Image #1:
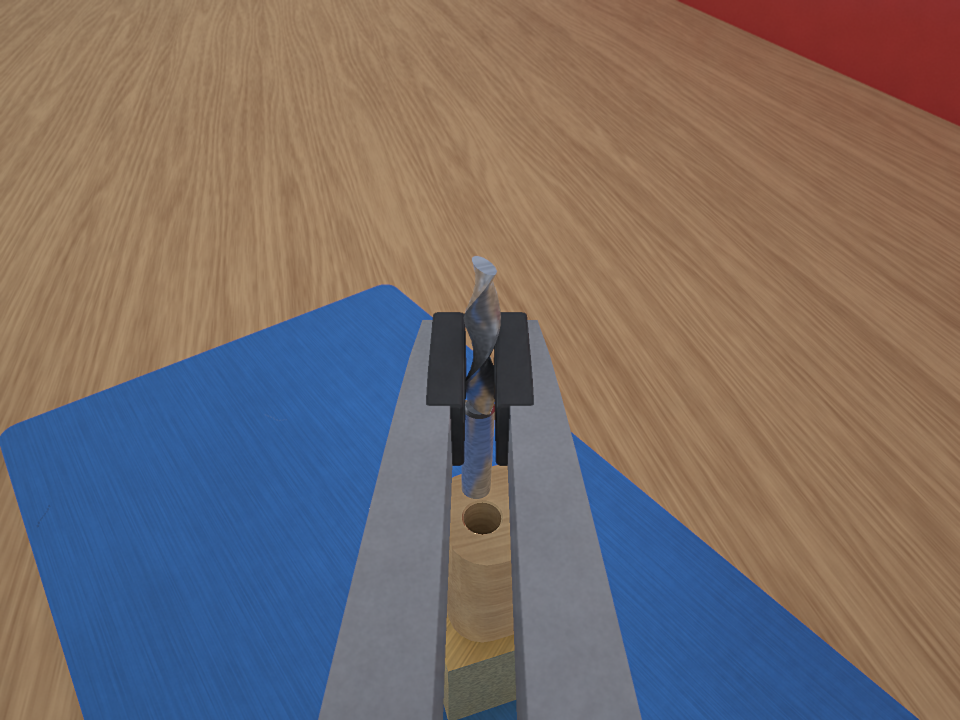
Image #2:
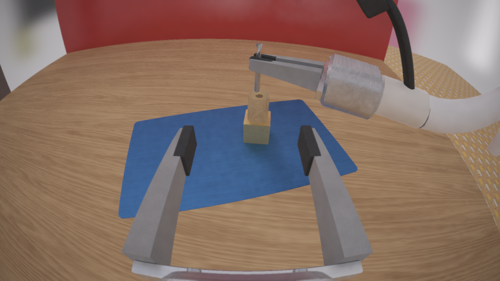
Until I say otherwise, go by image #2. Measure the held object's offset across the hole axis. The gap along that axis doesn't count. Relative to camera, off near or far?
Near
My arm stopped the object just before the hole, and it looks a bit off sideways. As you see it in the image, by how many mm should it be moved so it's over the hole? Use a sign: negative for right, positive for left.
-4 mm
